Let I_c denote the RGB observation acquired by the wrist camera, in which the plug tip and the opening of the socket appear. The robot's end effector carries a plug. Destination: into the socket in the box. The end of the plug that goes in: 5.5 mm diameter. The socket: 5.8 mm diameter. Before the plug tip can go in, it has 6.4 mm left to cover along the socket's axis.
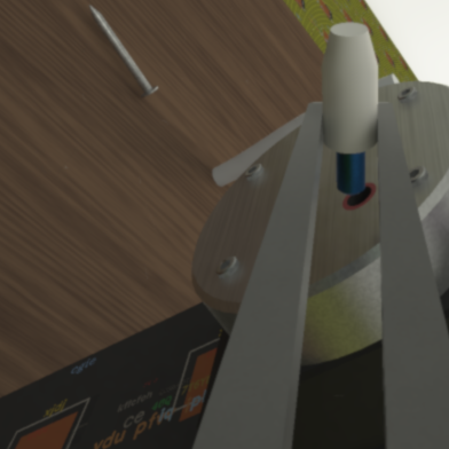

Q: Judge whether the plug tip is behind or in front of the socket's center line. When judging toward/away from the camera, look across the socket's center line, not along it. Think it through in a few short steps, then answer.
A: Tip at (351, 189), socket at (359, 196)
Gap along the axis ≈ 6.4 mm
Pushed straight in, it lands at (367, 214)
Its miss has a component of 19.7 px toward the viewer
Scale that way ≈ 2.51 px/mm
Offset = 19.7 / 2.51 = 7.8 mm
Answer: in front
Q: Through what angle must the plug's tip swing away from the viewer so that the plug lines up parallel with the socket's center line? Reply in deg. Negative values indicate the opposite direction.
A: -12
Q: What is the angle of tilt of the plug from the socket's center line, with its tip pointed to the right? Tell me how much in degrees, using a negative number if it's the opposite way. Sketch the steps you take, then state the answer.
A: Tip at (351, 189)
30 mm back along its center line: (349, 44)
If it were straight, that would be at (266, 63)
The difference has a component of 77.8 px to the right
At about 5.66 px/mm, that's 77.8 / 5.66 = 13.7 mm
Its rear end leans asin(13.7 / 30) = 27° that way, so its tip points to the left
Answer: -27
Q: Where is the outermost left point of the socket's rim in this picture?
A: (347, 204)
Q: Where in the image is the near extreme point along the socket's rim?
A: (363, 202)
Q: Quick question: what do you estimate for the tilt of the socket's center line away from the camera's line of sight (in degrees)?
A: 62
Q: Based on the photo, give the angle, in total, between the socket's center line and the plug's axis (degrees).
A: 30
